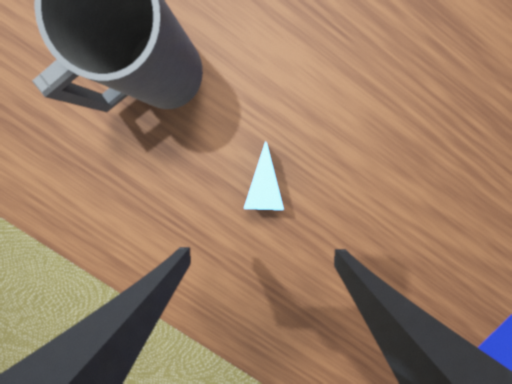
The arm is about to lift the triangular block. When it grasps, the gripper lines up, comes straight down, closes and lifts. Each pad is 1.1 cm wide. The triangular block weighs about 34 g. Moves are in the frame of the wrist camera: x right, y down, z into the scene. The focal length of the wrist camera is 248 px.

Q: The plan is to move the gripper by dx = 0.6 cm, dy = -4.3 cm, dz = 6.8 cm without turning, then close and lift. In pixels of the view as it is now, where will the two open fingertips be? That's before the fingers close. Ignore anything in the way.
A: [217, 186] and [316, 186]

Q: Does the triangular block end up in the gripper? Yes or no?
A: Yes

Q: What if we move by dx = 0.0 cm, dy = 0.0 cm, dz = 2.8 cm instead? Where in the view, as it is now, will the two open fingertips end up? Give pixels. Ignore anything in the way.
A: [200, 245] and [321, 246]

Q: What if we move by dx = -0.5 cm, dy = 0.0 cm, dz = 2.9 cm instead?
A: [194, 244] and [314, 246]

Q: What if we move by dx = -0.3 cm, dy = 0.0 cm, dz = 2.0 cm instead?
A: [194, 247] and [320, 249]

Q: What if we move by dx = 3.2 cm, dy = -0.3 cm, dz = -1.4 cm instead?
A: [241, 255] and [401, 257]
